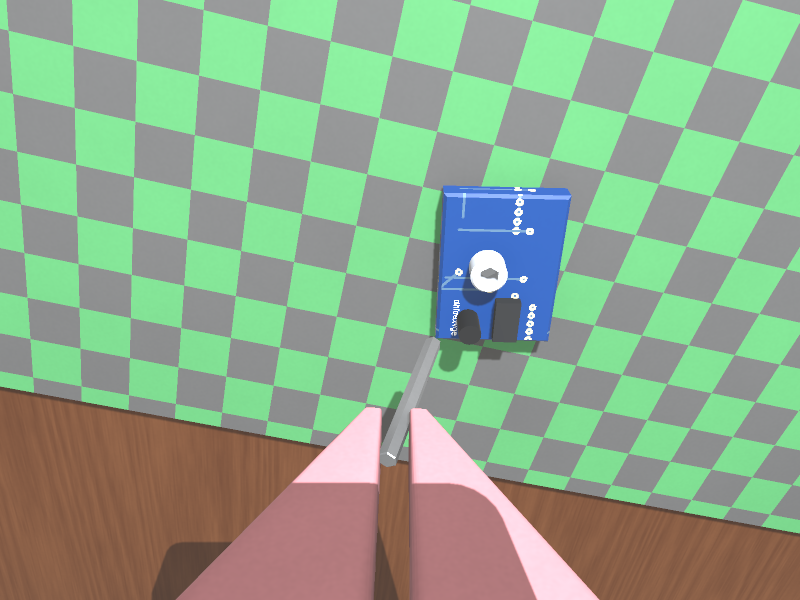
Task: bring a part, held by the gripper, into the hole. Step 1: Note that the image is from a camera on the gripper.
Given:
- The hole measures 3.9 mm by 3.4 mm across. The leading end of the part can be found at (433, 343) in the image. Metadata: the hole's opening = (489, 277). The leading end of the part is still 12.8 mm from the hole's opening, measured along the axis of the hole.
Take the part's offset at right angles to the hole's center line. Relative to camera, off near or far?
Far
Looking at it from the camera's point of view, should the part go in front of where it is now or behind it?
front
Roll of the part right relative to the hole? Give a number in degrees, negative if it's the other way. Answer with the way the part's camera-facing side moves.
0
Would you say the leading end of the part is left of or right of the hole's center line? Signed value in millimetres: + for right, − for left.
-12
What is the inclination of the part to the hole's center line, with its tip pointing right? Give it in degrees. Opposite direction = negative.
14
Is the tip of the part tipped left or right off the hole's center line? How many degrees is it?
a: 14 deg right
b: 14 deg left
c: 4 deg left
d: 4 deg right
a
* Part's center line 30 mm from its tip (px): (387, 457)
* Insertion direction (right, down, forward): [0.02, -0.51, 0.86]
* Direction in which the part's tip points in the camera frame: [0.26, -0.50, 0.83]
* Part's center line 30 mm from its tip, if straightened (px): (439, 460)
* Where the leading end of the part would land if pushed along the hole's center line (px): (431, 307)
